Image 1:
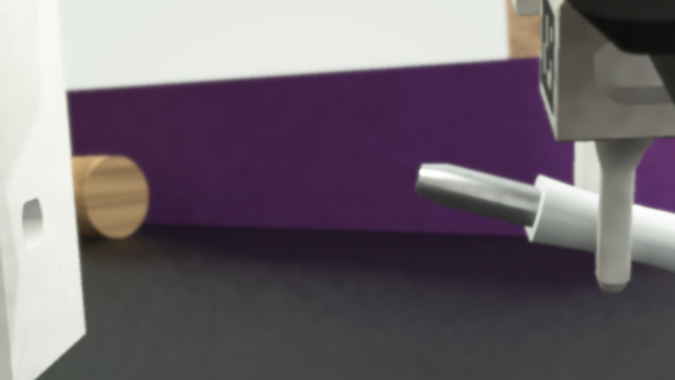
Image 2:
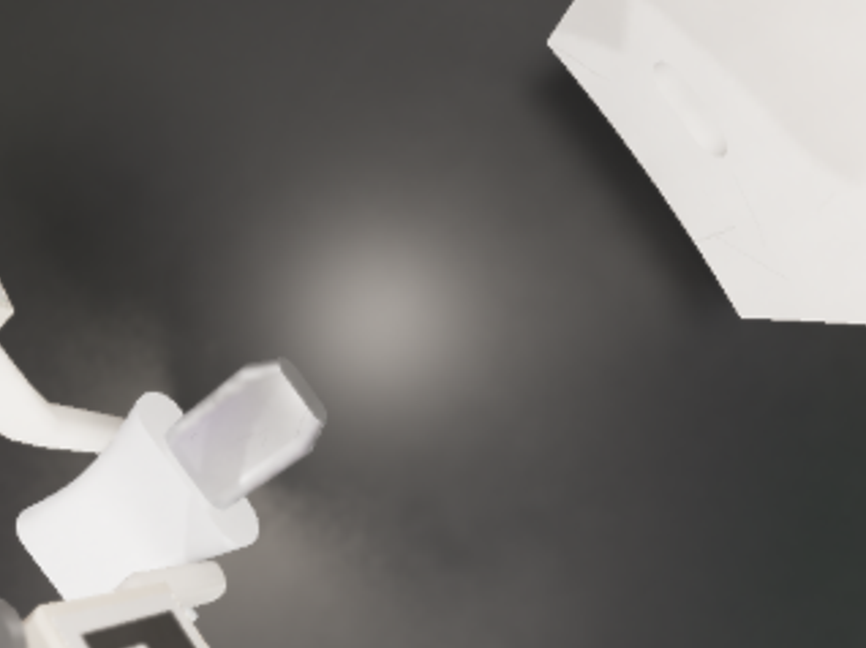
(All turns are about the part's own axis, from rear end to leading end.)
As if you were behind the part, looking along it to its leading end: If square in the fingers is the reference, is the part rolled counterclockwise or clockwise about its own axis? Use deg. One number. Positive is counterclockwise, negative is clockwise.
-17

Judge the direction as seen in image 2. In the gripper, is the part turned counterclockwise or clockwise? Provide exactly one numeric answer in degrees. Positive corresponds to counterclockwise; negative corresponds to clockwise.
17
